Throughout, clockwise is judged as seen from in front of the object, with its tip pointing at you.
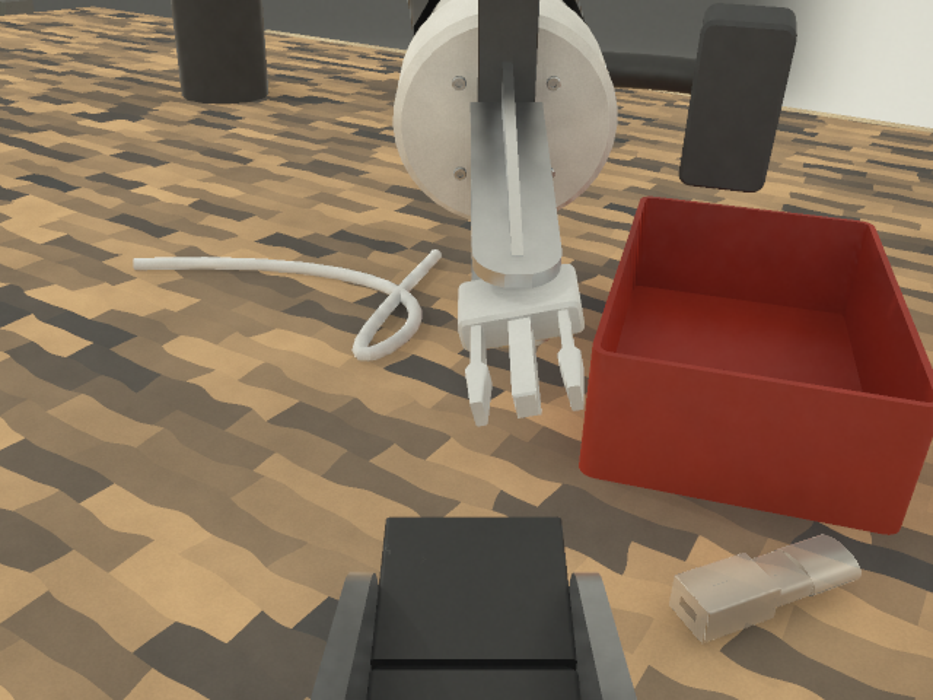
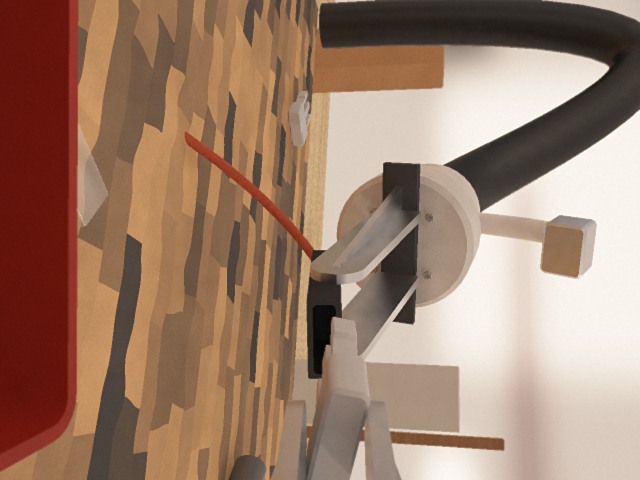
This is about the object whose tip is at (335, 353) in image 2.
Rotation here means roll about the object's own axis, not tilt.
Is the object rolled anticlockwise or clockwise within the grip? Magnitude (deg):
Anticlockwise, 12°
